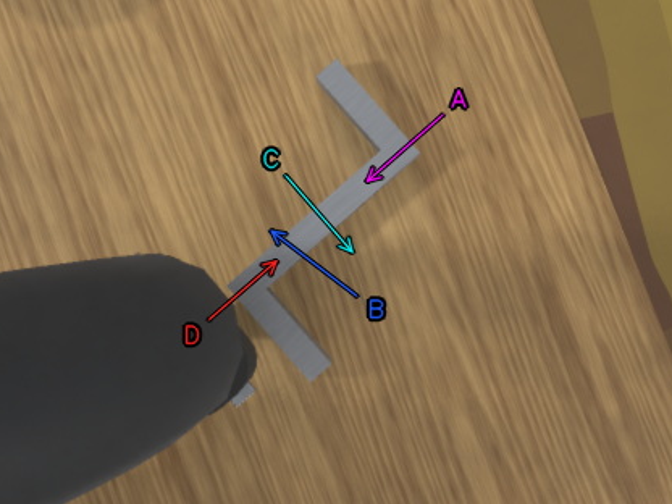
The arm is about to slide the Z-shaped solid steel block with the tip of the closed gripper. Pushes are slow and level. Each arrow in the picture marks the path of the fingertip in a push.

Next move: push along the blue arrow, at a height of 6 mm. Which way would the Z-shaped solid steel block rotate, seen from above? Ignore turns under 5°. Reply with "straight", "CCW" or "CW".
CW
